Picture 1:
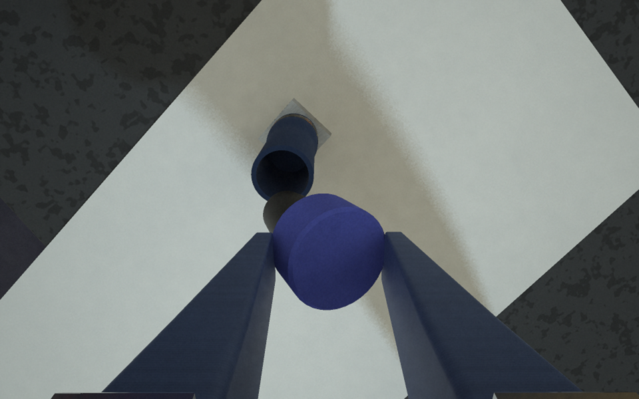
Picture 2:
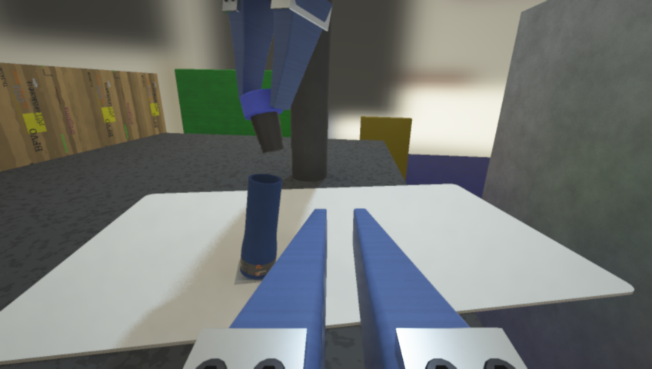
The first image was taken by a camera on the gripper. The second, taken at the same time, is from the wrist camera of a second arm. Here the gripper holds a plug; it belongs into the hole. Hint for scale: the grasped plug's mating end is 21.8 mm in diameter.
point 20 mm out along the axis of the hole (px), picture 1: (277, 191)
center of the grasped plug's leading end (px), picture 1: (284, 212)
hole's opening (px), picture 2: (265, 178)
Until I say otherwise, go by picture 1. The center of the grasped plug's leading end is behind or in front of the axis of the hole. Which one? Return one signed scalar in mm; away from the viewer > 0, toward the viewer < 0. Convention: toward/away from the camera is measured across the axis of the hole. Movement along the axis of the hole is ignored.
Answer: +7
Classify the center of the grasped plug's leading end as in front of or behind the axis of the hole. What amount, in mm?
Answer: 7 mm behind
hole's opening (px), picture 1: (282, 176)
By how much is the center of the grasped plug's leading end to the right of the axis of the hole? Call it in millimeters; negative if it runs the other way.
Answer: +5
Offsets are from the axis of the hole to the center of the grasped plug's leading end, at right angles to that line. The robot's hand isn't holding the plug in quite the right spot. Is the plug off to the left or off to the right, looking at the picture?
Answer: It's off to the right.
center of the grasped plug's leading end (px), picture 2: (273, 151)
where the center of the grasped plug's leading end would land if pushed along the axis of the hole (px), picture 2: (271, 176)
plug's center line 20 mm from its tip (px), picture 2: (267, 126)
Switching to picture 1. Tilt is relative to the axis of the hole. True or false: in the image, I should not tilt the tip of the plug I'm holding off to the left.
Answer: True
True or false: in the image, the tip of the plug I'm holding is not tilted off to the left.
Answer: False
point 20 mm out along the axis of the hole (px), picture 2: (267, 154)
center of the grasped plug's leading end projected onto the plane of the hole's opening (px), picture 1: (288, 193)
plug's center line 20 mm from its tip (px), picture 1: (305, 230)
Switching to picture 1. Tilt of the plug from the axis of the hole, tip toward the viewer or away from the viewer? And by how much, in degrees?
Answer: 10° away
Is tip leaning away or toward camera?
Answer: away
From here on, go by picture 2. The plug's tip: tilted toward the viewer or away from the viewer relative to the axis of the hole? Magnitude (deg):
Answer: 16° toward
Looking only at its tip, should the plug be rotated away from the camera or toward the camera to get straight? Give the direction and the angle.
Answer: Away from the camera, 16°
